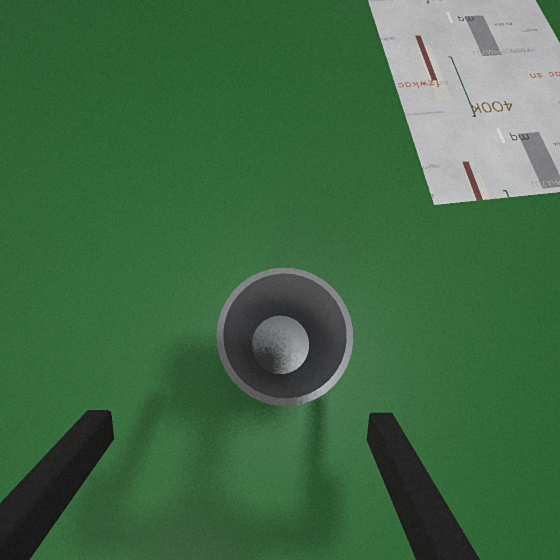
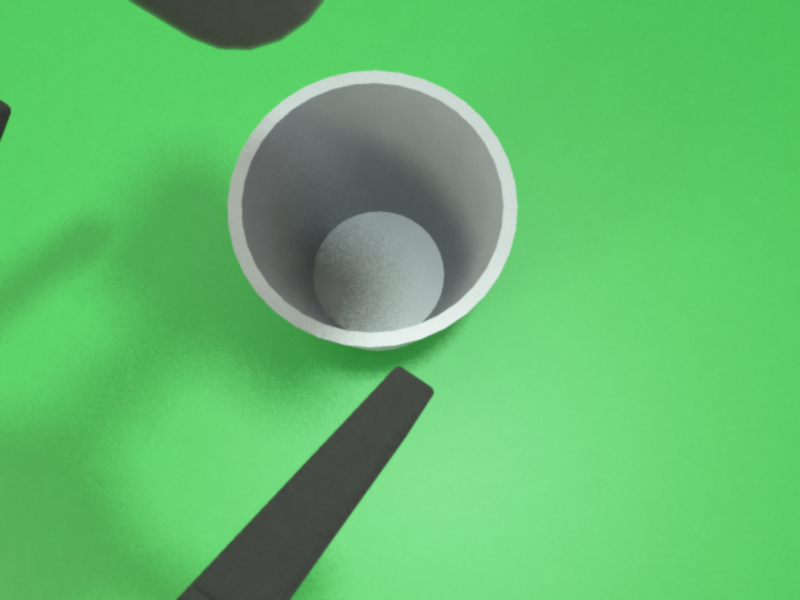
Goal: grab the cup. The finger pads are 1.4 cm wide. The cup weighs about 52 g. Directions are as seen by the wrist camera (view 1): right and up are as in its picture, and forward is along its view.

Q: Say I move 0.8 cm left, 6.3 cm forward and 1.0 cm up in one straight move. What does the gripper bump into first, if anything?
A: The cup
